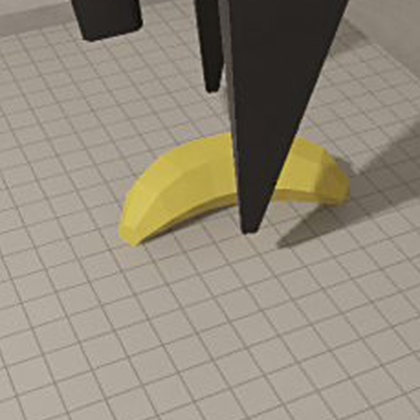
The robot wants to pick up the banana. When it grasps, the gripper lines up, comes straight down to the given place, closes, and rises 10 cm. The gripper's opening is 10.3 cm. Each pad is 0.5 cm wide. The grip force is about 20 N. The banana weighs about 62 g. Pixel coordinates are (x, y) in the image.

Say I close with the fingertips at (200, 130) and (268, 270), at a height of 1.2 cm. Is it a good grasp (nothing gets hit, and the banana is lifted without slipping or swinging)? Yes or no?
Yes
